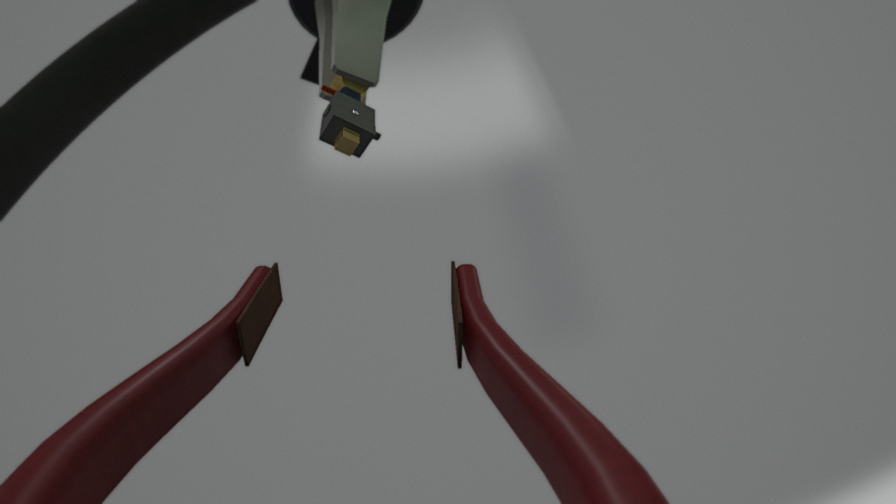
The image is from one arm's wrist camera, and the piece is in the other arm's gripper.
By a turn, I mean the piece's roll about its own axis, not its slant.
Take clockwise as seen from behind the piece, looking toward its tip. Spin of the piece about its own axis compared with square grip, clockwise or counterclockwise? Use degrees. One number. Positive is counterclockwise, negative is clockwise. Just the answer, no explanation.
6
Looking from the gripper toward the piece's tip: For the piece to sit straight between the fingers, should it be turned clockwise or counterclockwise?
clockwise
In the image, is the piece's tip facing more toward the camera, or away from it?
toward
